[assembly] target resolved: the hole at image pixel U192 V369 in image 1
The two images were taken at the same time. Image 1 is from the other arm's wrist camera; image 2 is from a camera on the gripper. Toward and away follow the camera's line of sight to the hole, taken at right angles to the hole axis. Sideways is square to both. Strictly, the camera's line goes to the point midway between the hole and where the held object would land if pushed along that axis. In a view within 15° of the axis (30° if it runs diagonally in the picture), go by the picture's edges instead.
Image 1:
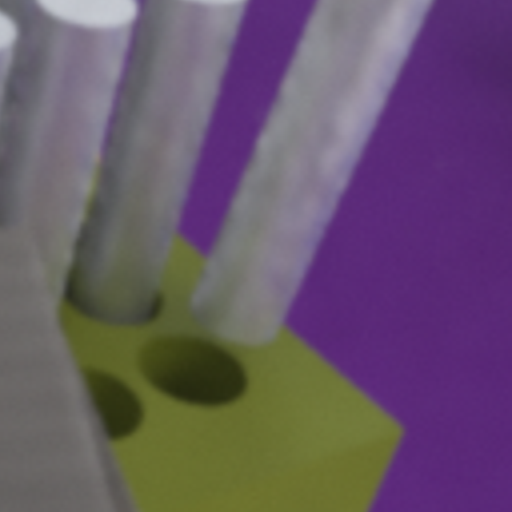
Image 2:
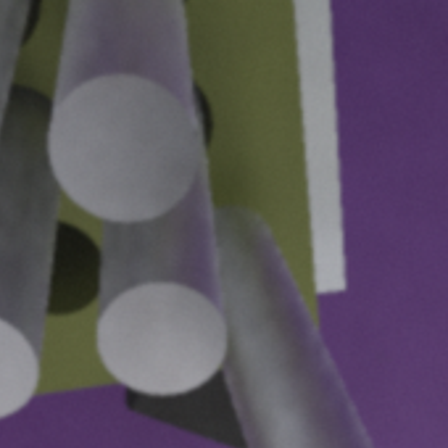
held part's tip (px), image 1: (232, 317)
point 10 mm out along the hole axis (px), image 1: (209, 318)
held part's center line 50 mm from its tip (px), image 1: (363, 24)
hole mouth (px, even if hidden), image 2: (177, 251)
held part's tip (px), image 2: (229, 248)
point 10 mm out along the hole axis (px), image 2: (179, 284)
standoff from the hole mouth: 5.9 mm
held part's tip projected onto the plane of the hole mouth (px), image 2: (227, 229)
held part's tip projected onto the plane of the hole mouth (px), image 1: (222, 347)
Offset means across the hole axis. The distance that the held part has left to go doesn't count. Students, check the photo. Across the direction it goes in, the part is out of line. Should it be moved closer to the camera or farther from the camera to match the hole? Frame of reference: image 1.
Closer
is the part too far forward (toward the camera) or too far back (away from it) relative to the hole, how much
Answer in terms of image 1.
too far back, 7.7 mm
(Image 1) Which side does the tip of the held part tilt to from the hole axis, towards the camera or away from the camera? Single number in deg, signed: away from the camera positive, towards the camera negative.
-5
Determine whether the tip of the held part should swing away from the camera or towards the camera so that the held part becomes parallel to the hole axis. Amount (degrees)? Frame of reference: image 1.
away, 5 deg
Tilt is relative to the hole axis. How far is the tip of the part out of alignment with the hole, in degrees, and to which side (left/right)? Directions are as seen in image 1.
4 degrees, left
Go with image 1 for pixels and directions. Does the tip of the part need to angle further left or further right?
Further right
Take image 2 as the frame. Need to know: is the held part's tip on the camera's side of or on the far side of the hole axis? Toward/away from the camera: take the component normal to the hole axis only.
camera's side
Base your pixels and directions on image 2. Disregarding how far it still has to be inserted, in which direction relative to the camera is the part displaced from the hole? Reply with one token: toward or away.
toward
